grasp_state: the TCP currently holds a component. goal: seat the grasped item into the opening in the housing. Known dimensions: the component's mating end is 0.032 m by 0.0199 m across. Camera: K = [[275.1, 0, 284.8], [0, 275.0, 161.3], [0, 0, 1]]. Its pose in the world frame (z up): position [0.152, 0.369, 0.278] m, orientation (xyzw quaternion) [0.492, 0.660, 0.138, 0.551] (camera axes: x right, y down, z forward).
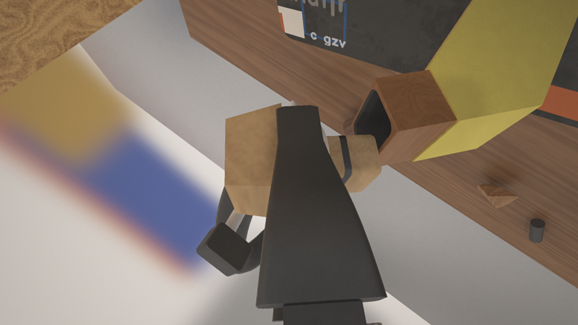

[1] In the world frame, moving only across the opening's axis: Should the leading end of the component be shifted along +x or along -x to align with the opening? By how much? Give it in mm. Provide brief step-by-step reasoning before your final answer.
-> Move toward the bottom of the picture ≈ -17.4 mm, along [0.50, 0.62, 0.60]
Move to the far side ≈ -7.1 mm, along [0.86, -0.45, -0.25]
x: -17.4 × 0.5 + -7.1 × 0.86 = -14.8 mm
Answer: -x, 14.8 mm
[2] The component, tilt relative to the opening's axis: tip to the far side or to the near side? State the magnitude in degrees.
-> near side, 3°
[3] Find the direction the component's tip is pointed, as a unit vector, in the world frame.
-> [0.14, 0.75, -0.65]
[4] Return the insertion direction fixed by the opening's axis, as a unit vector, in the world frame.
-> [0.11, 0.64, -0.76]
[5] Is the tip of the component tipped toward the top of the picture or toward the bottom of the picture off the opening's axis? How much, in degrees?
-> down, 9°
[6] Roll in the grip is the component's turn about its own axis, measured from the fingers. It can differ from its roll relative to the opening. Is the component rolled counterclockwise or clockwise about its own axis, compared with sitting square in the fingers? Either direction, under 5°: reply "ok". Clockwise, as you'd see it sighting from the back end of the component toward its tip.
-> clockwise
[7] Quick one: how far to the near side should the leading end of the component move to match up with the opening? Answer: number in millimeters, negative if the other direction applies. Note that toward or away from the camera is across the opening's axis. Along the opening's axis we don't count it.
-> +7.1
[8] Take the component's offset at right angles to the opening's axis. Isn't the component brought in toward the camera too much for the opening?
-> No
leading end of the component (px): [367, 165]
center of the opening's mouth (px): [369, 128]
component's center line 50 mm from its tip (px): [266, 169]
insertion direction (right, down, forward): [0.97, -0.19, 0.14]
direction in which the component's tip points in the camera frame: [1.00, -0.04, 0.09]
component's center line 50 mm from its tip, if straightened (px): [269, 185]
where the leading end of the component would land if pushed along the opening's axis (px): [370, 164]
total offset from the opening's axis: 18.8 mm
